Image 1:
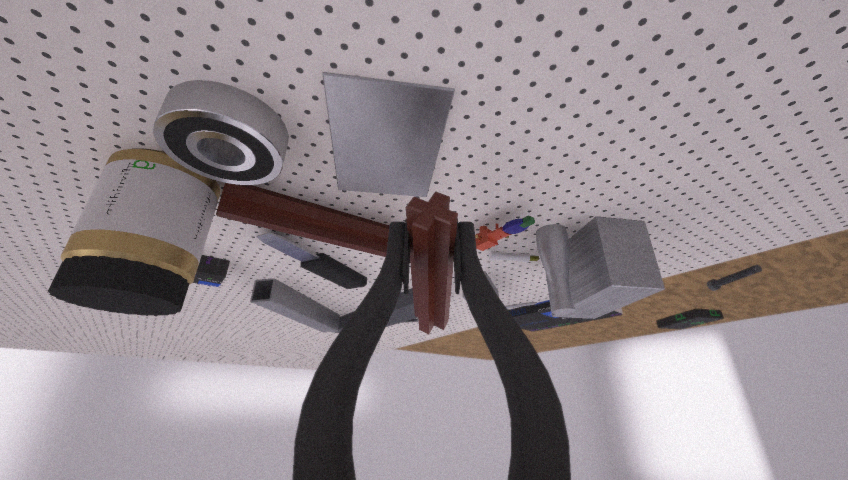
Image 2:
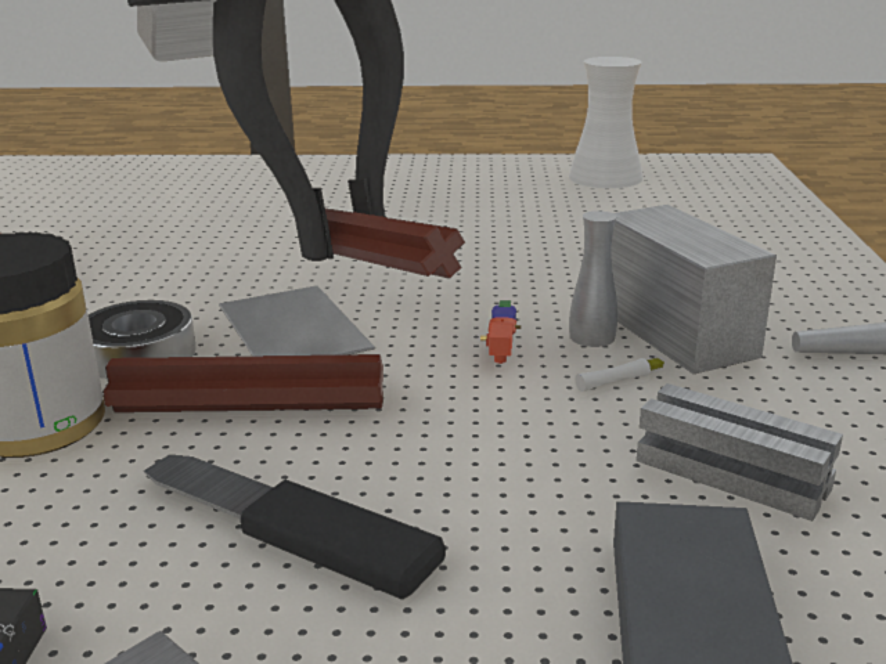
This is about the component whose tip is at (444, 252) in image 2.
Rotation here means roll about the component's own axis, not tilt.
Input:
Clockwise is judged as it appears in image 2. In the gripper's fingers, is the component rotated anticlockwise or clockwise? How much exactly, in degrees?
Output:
27 degrees anticlockwise

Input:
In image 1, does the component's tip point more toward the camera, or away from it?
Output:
Away

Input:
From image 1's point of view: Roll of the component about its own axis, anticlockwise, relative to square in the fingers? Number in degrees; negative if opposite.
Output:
-27

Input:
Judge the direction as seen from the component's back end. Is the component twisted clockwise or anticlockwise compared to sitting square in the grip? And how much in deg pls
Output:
27 degrees clockwise
